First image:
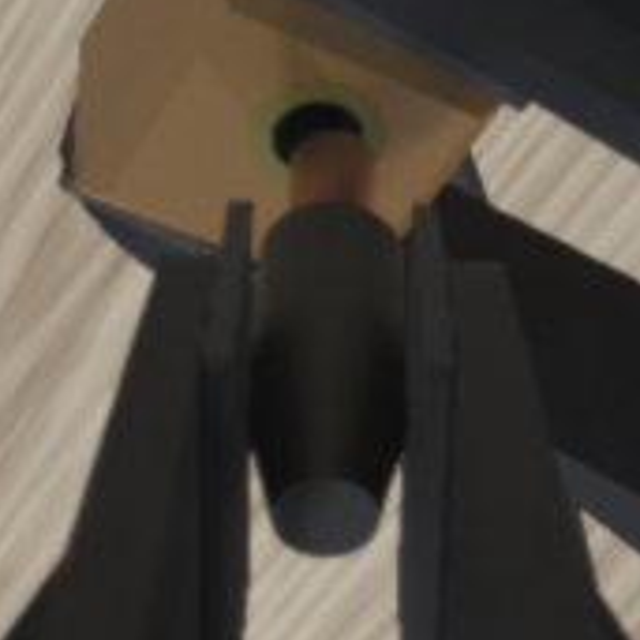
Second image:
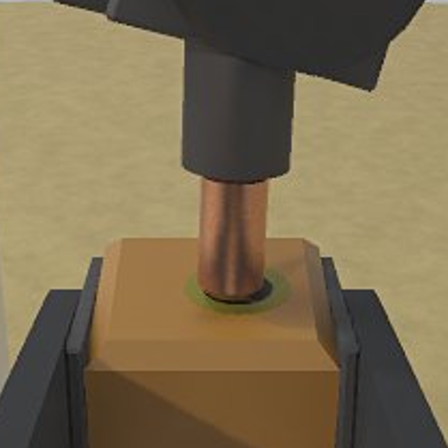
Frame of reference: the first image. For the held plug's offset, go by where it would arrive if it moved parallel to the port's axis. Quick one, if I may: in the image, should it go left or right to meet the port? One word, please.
left

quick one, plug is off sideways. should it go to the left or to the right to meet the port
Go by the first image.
to the left

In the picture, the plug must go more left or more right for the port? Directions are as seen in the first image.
More left

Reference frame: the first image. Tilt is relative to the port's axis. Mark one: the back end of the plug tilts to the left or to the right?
left

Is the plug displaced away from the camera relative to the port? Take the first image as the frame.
Yes

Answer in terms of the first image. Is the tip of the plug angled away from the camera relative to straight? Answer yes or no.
yes

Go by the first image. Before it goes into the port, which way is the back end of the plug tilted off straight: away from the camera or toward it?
The back end is tilted 5° toward the camera.
